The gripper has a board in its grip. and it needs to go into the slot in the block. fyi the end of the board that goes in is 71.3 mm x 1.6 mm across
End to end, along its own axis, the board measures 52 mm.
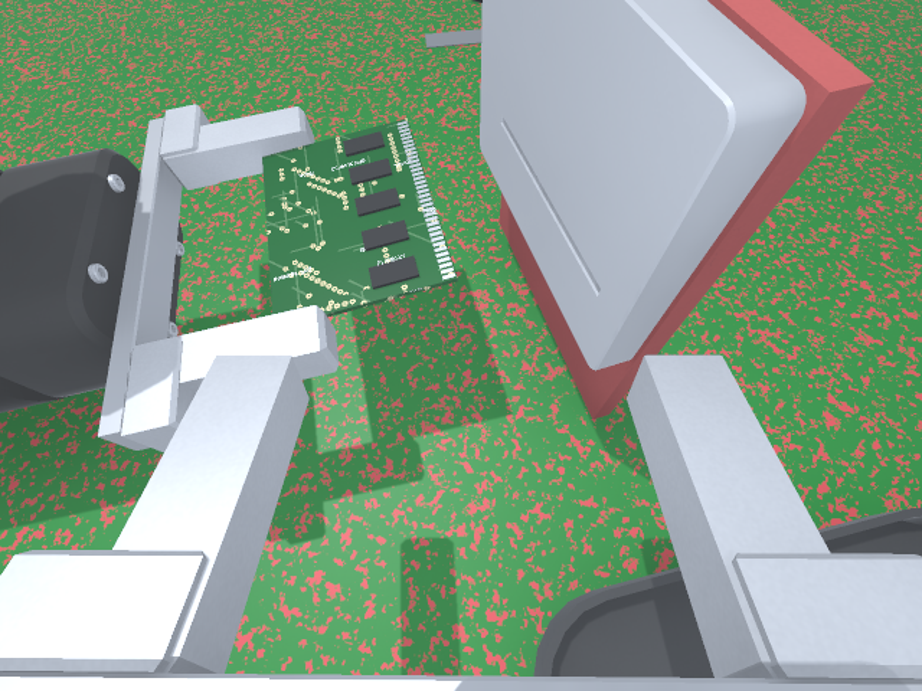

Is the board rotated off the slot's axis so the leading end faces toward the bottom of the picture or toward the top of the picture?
up
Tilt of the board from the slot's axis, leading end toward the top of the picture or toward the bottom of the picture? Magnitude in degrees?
2° up
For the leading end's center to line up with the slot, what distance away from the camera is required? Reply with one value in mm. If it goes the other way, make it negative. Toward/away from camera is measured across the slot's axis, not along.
-18
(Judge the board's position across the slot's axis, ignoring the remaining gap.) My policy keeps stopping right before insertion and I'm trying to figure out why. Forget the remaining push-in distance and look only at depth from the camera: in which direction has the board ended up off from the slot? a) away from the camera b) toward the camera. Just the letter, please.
a
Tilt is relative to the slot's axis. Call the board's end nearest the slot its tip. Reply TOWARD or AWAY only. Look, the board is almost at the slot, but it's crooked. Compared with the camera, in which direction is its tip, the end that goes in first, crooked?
TOWARD
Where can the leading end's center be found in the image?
(429, 190)
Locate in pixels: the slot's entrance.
(543, 194)
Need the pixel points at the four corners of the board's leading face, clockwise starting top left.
(408, 120), (456, 273), (457, 277), (409, 124)
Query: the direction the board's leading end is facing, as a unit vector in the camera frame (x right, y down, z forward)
[0.96, -0.27, 0.02]
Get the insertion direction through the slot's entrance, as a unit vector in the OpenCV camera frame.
[0.95, -0.27, 0.12]
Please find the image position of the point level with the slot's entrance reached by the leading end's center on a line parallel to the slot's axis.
(518, 169)
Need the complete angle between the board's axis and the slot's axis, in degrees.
6
